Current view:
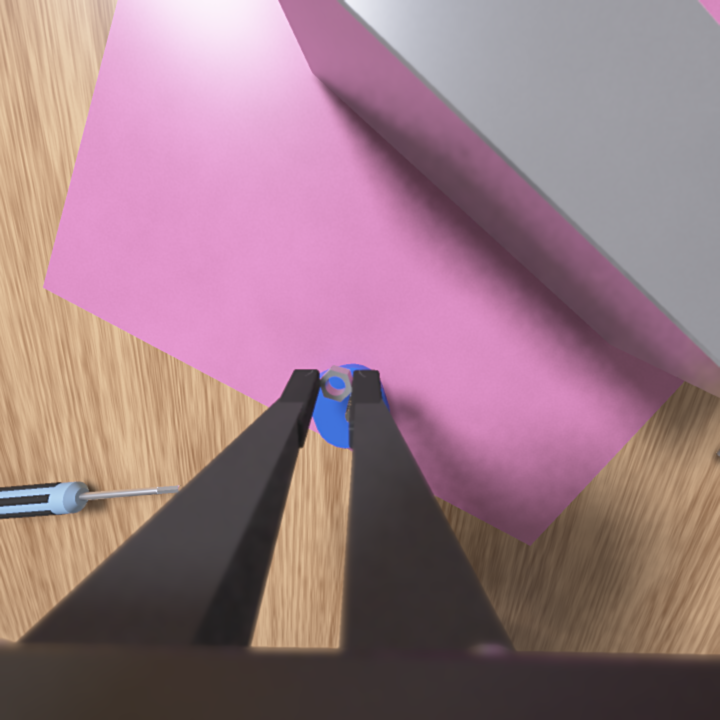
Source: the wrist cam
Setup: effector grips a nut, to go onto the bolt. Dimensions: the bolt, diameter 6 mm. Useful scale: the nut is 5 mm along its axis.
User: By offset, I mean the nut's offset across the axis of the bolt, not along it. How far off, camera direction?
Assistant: 13.3 mm too close to the camera.
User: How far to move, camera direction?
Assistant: 13.3 mm away from the camera.
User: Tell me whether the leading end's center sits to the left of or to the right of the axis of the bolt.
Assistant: left
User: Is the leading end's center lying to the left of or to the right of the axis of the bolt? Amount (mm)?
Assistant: left, 7.9 mm
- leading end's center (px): x=338, y=380
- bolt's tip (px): x=353, y=416
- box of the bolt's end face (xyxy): [344, 409, 361, 424]
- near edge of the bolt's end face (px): x=355, y=409
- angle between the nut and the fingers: 8 deg
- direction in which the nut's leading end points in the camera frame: [0.14, -0.30, 0.94]
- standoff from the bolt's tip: 3.8 mm
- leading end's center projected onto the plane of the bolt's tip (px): x=340, y=376
